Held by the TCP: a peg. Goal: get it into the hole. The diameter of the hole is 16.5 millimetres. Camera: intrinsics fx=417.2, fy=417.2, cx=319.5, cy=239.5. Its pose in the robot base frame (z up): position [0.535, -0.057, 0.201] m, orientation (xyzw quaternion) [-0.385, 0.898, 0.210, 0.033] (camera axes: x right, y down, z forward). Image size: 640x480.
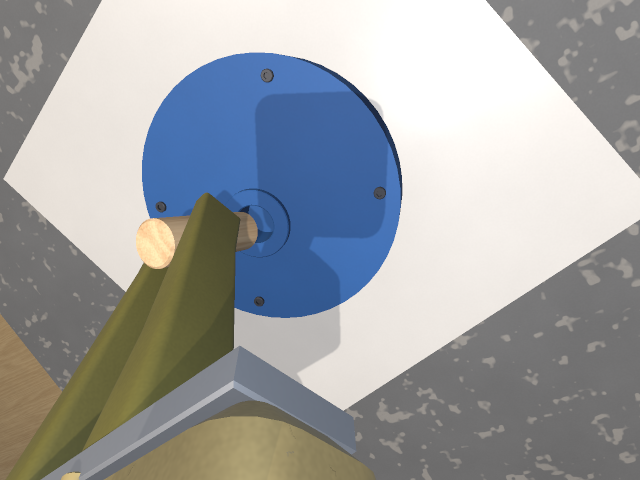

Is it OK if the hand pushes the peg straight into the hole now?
Not yet. Swing the peg's rear end 11 degrees to the right and 13 degrees toward the bottom of the picture, pivoting on its tip. Shift the peg 3.8 mm to the right and 1.5 mm toward the top of the picture. Then push it straight in.
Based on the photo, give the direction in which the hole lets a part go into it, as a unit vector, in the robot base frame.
[0.00, 0.00, -1.00]
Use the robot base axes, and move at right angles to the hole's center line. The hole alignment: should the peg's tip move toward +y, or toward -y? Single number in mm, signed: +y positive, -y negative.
-3.7
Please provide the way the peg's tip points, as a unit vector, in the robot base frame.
[-0.30, 0.03, -0.95]
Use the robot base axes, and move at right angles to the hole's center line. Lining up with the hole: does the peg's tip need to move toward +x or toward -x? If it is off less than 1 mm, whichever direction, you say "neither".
-x
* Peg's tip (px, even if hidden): [242, 230]
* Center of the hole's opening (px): [254, 224]
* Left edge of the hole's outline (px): [235, 223]
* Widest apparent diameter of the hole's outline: 40 px
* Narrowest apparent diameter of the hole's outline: 35 px
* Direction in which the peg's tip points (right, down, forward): [0.40, -0.10, 0.91]
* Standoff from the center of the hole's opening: 4.0 mm
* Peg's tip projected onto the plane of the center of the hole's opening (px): [246, 227]
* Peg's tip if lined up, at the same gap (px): [250, 228]
